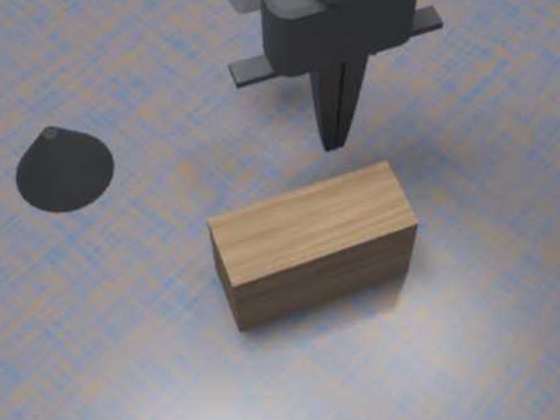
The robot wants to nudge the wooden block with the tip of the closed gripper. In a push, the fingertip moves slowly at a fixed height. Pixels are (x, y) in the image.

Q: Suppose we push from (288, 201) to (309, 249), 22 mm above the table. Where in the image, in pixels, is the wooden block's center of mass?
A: (312, 247)

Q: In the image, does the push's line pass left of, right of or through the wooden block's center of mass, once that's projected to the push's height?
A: Through it

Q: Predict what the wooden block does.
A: It slides along with almost no turn.
